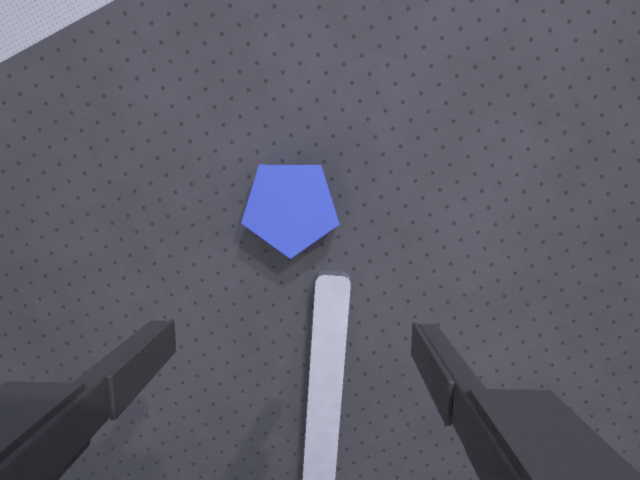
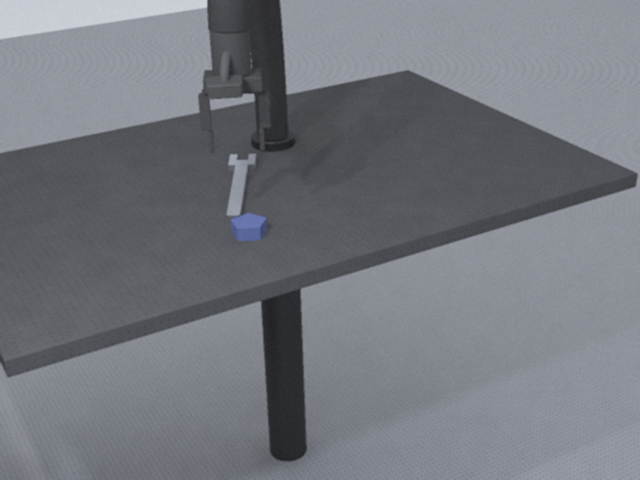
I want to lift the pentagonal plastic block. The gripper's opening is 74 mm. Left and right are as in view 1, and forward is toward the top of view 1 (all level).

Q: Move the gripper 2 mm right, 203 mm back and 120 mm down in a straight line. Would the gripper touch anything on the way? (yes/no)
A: no
